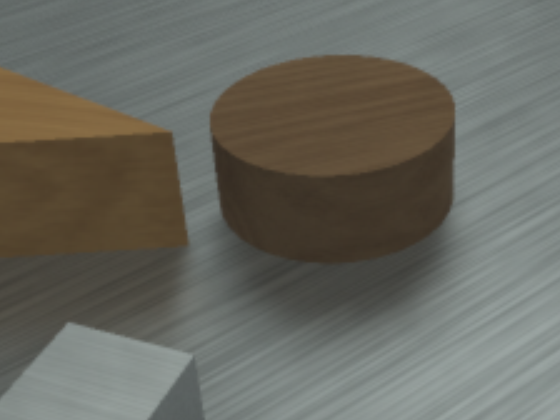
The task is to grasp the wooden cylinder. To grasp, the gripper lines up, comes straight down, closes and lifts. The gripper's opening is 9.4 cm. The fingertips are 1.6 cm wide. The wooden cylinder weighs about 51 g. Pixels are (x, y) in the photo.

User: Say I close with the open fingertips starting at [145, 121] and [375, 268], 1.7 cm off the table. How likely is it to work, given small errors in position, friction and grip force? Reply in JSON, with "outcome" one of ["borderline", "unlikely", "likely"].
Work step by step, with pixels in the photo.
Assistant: Way in: clear.
The fingers overlap it by 0.9 cm from their tips.
They meet a corner or a slope.
That's too steep for friction to hold.
Answer: {"outcome": "unlikely"}
